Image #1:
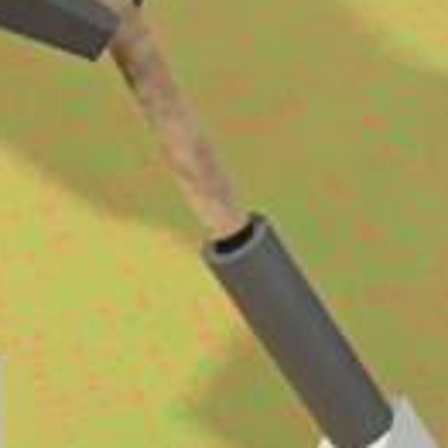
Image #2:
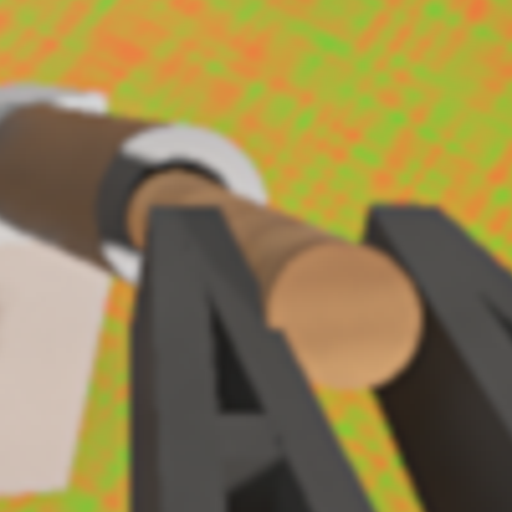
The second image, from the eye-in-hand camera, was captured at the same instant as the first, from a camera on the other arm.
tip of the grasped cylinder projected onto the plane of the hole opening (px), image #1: (233, 235)
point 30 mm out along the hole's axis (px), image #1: (130, 85)

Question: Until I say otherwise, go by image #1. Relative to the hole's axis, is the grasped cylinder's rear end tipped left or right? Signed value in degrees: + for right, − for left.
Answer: 6
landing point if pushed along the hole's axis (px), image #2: (171, 218)
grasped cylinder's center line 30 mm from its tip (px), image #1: (138, 59)
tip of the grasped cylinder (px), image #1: (227, 227)

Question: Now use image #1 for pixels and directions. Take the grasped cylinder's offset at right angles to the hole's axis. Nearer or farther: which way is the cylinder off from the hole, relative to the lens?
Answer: Farther

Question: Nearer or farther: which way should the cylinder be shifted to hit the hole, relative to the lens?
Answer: Nearer
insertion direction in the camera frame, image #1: [0.56, 0.76, 0.32]
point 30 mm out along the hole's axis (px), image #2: (344, 262)
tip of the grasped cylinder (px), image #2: (178, 221)
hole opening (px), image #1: (233, 238)

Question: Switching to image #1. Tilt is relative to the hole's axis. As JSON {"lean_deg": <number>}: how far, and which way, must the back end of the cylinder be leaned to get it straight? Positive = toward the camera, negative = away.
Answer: {"lean_deg": 5}

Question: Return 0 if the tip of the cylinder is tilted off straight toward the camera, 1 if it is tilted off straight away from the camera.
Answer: 0
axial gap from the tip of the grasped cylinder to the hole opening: 1.7 mm
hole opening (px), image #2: (181, 212)

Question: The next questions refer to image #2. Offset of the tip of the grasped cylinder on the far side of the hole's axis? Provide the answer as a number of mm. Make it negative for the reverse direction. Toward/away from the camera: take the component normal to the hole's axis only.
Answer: -0.5
